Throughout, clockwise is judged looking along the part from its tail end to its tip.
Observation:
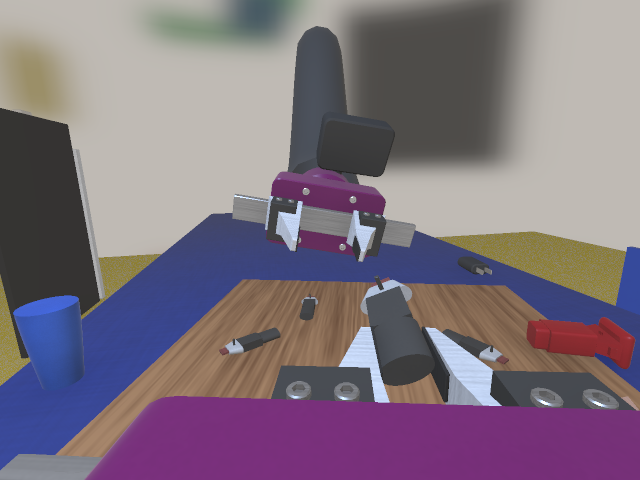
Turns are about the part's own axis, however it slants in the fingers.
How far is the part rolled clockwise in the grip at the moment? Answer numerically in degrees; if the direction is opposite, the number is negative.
-23.3
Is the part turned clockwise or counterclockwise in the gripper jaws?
Counterclockwise
